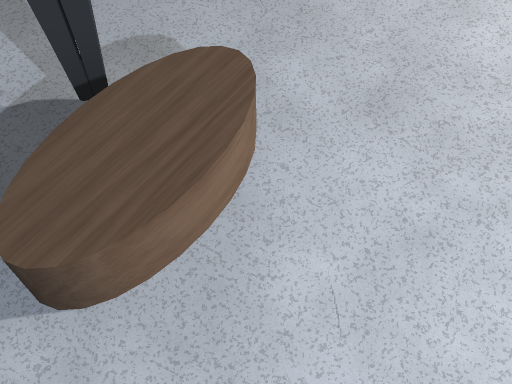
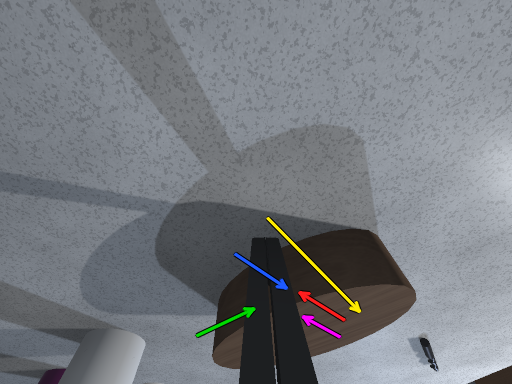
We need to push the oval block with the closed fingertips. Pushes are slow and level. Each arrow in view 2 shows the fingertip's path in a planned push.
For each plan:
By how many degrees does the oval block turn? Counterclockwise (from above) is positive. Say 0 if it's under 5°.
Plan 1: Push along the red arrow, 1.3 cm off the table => 10
